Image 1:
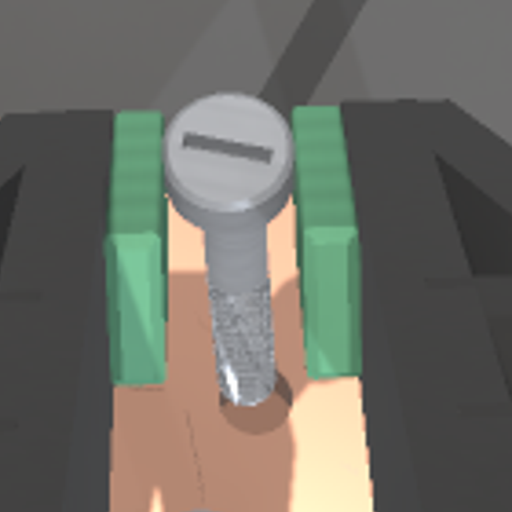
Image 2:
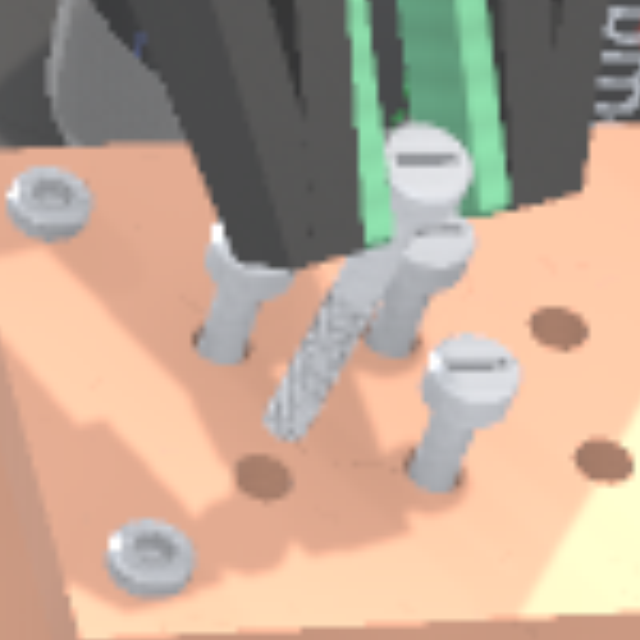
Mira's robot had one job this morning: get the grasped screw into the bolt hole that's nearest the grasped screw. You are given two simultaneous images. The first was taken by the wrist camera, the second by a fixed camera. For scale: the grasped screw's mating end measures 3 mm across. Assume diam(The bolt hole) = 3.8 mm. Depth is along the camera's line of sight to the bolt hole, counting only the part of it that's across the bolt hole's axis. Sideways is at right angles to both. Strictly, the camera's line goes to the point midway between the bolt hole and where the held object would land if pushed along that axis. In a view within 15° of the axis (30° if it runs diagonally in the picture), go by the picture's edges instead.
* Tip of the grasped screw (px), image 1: (246, 379)
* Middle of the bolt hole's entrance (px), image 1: (256, 398)
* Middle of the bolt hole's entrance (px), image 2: (262, 477)
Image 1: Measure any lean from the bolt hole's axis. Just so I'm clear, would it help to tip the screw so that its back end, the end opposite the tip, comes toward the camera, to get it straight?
Yes
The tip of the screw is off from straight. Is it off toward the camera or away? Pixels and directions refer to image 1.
toward
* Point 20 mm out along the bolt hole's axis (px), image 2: (346, 255)
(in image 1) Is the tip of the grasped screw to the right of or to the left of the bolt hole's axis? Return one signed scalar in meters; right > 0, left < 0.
0.000
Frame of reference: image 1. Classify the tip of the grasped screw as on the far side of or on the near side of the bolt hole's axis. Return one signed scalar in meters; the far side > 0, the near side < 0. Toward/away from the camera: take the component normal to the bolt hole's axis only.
0.000
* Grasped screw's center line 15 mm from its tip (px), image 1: (236, 254)
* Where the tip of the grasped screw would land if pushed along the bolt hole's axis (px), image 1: (247, 404)
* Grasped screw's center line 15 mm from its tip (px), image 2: (366, 273)
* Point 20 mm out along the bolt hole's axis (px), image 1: (252, 280)
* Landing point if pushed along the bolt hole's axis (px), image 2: (266, 472)
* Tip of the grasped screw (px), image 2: (285, 422)
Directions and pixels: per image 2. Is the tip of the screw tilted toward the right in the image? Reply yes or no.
no
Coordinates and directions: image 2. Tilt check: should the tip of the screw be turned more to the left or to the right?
right
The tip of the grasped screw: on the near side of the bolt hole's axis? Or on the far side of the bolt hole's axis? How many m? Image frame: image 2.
Far side, 0.001 m
